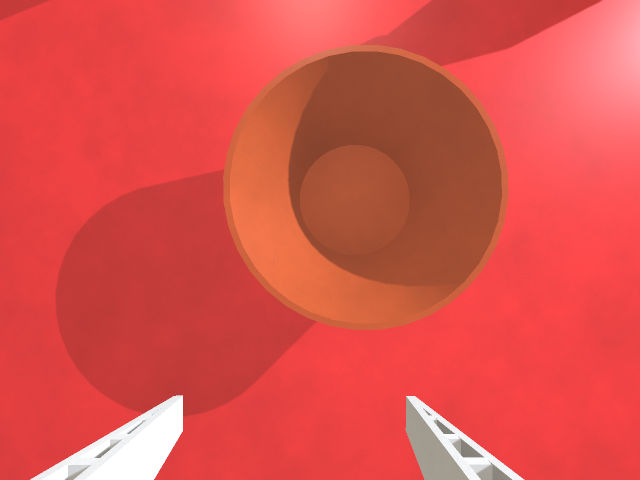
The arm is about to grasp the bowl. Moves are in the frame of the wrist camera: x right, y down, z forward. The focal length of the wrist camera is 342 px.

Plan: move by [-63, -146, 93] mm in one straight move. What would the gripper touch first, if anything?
The bowl

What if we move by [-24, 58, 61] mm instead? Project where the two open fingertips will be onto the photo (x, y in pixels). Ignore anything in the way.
[184, 457] and [341, 457]

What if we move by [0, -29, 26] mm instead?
[202, 329] and [392, 329]
